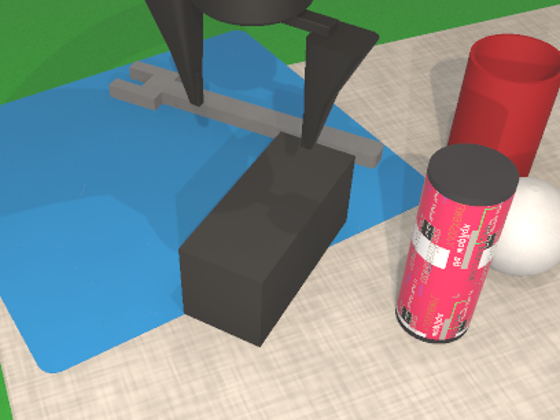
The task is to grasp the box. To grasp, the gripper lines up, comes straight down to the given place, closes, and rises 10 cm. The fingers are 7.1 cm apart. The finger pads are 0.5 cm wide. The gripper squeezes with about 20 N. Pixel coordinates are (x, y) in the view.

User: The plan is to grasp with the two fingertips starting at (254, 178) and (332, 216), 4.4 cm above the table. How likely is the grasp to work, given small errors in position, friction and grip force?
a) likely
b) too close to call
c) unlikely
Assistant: a
